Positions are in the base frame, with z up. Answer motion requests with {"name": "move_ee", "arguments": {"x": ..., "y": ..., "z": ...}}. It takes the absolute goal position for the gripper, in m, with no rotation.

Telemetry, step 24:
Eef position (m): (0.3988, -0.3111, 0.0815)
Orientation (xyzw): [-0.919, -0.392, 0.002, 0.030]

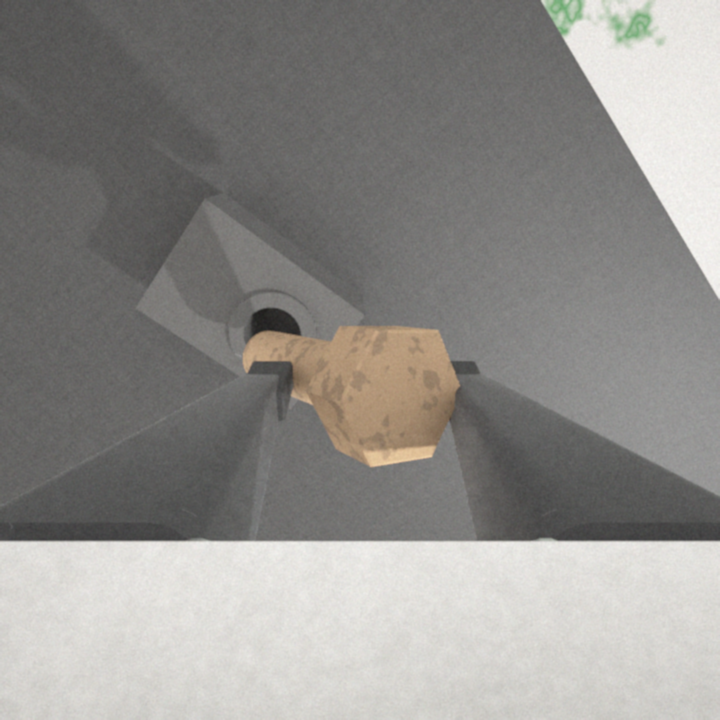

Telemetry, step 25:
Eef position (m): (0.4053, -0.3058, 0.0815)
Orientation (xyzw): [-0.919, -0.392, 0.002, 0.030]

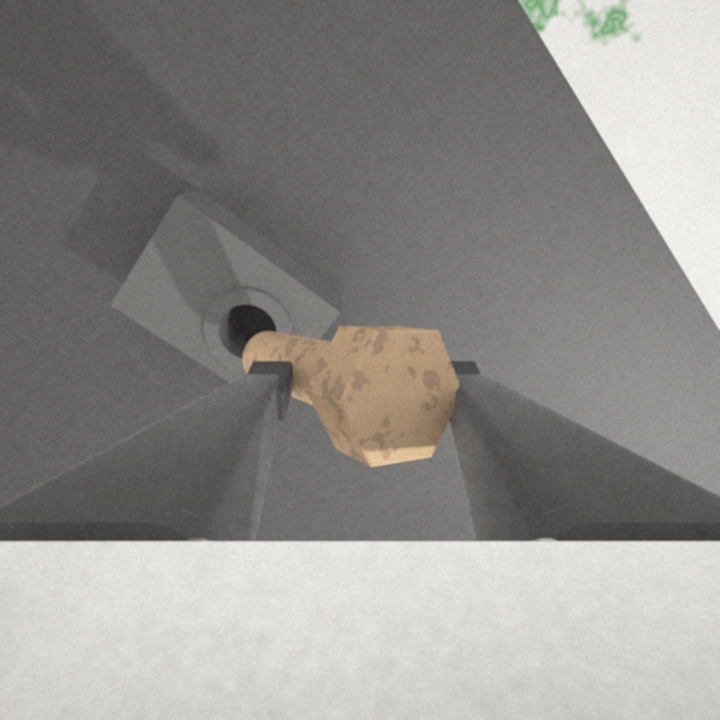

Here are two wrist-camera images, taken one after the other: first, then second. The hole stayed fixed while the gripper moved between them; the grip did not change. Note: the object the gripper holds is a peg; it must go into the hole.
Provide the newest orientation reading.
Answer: [-0.919, -0.392, 0.002, 0.030]
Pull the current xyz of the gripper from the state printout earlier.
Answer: (0.4053, -0.3058, 0.0815)
